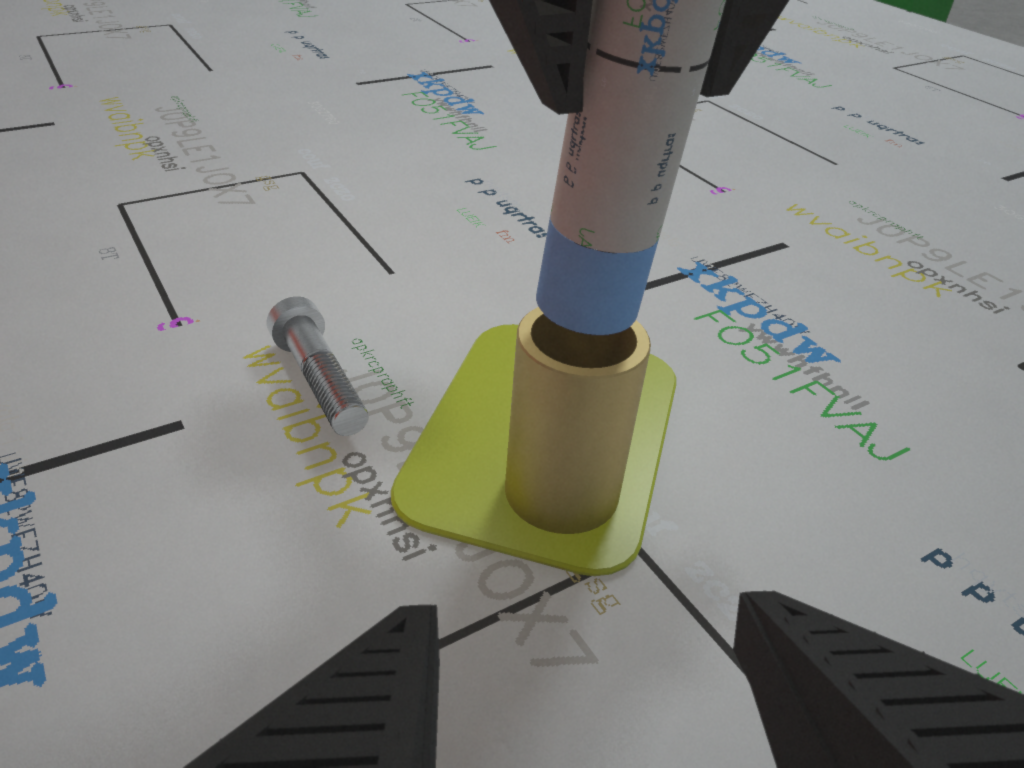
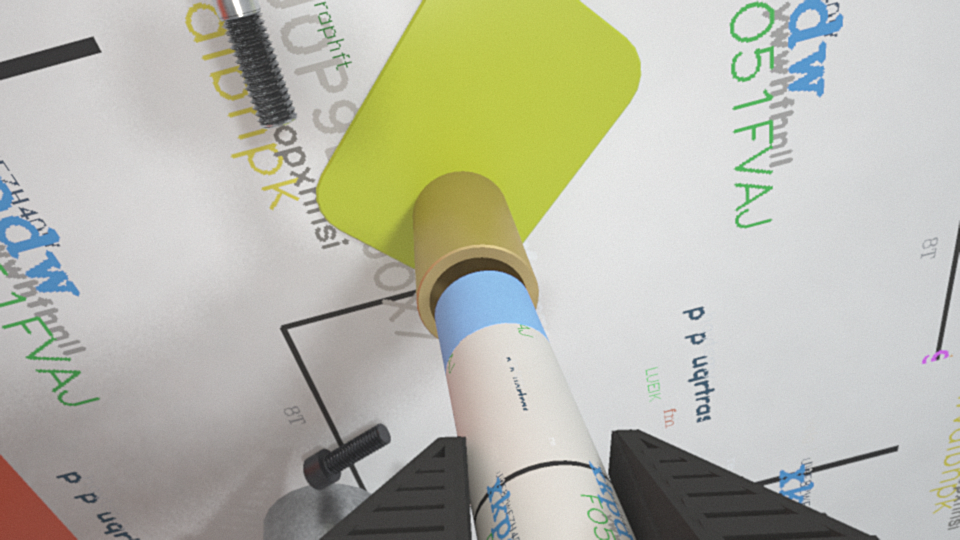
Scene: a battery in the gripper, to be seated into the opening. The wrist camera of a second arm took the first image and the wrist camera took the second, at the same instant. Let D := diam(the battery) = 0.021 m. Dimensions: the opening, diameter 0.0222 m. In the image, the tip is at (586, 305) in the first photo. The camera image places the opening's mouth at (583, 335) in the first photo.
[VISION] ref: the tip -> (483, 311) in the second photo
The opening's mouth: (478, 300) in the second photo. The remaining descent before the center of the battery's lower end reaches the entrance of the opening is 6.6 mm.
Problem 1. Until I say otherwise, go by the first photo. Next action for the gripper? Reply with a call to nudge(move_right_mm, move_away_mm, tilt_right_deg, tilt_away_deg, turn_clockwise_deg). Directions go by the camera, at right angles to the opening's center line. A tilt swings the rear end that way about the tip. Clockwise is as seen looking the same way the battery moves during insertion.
nudge(0.3, -1.3, -4, 0, 0)
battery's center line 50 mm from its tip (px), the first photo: (643, 53)
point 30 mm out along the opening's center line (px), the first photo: (602, 202)
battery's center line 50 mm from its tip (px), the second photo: (543, 506)
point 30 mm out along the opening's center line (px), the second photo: (496, 387)
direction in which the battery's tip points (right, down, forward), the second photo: [-0.17, -0.52, 0.84]
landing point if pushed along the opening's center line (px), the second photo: (479, 295)
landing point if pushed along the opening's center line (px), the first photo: (582, 331)
